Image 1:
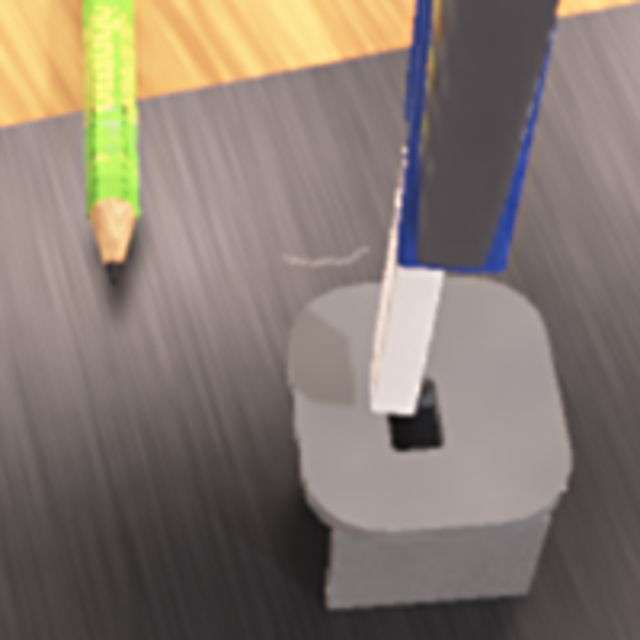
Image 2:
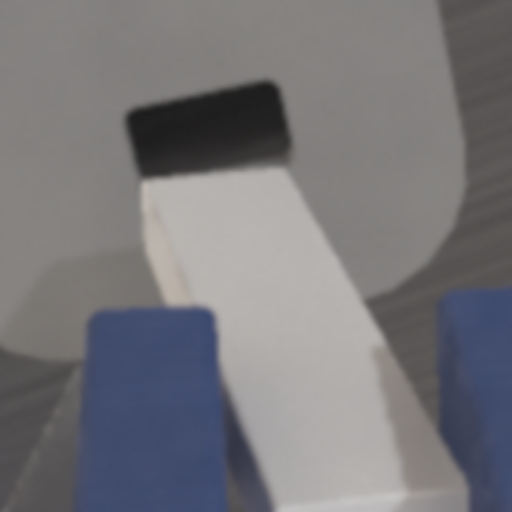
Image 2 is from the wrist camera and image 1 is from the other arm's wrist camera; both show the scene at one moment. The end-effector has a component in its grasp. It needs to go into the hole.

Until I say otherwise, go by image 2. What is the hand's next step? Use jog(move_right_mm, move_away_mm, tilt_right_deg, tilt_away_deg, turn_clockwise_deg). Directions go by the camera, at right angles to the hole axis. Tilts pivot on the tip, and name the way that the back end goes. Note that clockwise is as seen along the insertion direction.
jog(-0.2, -3.1, -8, 1, -10)
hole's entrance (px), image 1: x=413, y=414
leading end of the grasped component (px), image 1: x=394, y=377
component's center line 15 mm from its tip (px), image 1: x=408, y=302
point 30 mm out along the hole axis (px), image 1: x=440, y=233
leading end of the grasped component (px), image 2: x=215, y=210
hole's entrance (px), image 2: x=209, y=137
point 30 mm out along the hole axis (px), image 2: x=217, y=294
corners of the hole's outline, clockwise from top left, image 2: x=119, y=110, x=278, y=76, x=298, y=164, x=141, y=198
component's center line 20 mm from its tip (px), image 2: x=263, y=310
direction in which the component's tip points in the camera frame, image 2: [-0.17, -0.35, 0.92]
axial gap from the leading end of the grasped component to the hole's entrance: 6.8 mm
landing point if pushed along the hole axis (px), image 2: x=214, y=177
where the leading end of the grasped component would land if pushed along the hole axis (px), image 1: x=389, y=414

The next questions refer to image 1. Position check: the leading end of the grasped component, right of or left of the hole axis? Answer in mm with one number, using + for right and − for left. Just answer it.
-3.1

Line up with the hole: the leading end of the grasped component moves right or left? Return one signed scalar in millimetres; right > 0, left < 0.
3.1
